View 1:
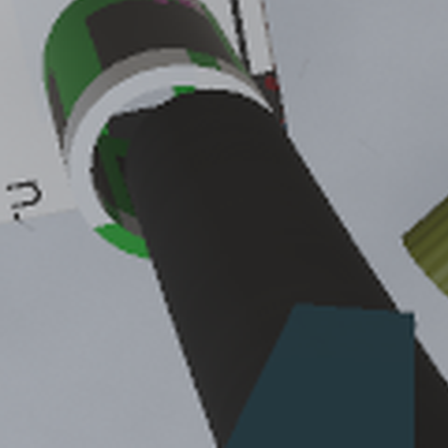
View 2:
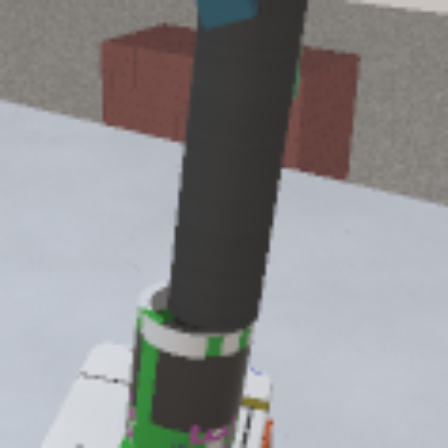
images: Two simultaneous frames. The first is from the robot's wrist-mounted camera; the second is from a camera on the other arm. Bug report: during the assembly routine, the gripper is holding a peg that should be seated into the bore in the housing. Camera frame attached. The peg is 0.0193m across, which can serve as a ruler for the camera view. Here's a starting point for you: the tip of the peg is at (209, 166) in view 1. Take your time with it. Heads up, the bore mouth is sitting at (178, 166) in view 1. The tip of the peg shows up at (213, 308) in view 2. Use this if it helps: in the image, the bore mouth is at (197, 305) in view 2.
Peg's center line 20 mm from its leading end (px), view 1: (245, 243)
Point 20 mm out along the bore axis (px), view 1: (215, 248)
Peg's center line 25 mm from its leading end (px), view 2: (228, 194)
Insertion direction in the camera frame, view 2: [-0.09, 0.85, 0.52]
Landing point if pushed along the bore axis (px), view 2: (212, 310)
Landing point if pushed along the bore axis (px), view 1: (208, 164)
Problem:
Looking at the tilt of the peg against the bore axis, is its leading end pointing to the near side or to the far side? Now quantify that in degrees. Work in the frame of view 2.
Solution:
2° to the near side
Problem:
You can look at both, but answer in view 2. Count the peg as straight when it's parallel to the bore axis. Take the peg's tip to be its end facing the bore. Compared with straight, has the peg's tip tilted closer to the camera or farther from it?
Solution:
Closer to the camera.
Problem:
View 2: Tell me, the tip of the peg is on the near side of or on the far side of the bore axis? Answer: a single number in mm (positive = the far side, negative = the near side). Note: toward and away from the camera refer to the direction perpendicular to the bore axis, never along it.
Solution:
-1
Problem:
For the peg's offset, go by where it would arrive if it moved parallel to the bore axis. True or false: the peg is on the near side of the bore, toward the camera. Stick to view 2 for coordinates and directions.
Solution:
True
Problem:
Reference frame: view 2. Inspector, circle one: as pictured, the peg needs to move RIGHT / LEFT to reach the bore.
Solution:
Left
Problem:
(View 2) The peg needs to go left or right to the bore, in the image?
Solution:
Left
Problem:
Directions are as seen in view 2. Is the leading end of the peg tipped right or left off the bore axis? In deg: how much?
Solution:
1° right
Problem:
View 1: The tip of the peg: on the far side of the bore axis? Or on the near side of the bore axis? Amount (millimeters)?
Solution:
1 mm to the far side
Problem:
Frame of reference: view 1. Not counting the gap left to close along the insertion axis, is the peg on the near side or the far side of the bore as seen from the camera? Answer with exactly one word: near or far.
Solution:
far
